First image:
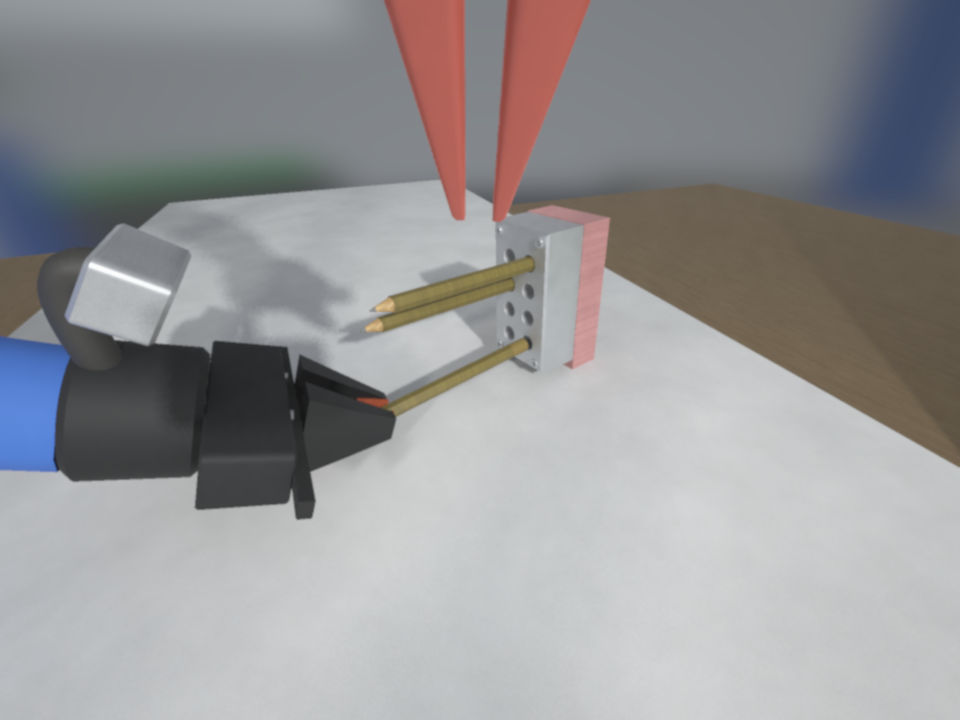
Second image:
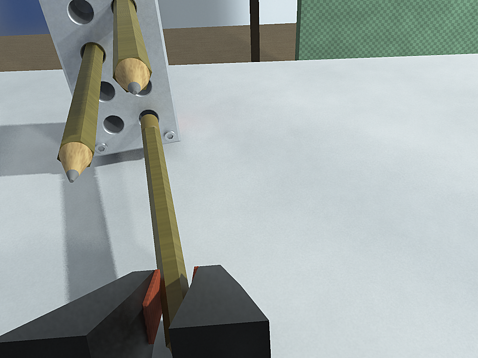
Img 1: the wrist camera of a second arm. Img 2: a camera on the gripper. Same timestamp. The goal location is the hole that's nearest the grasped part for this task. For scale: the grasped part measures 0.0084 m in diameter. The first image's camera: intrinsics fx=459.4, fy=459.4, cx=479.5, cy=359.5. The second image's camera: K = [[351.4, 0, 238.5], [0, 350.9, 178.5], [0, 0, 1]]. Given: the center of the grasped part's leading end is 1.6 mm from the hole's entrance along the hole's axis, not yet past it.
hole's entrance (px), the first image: (526, 342)
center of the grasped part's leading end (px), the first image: (524, 343)
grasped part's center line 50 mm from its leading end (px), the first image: (458, 377)
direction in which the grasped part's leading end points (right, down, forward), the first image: [0.80, -0.40, 0.45]
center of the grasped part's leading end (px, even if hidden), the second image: (149, 120)
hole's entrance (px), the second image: (148, 119)
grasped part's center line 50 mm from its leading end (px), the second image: (158, 185)
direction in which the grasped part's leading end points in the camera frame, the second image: [-0.26, -0.63, 0.73]
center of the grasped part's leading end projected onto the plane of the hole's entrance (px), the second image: (148, 119)
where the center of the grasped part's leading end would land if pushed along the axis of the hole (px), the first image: (526, 343)
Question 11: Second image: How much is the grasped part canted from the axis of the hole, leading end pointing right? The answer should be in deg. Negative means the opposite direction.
1
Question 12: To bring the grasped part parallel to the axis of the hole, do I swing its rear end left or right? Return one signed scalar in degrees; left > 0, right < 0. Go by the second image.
-1
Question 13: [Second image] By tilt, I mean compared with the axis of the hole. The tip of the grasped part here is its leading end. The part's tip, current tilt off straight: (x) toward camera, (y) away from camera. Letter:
x
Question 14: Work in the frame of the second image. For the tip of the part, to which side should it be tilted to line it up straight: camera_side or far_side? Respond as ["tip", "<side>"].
["tip", "far_side"]
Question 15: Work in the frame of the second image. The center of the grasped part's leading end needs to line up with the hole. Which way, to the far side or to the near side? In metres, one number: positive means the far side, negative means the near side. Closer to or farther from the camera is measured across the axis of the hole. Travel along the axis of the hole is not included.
0.000
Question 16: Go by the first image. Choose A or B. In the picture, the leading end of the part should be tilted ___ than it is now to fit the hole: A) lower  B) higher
A
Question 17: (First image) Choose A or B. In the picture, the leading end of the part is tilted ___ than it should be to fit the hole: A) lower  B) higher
B
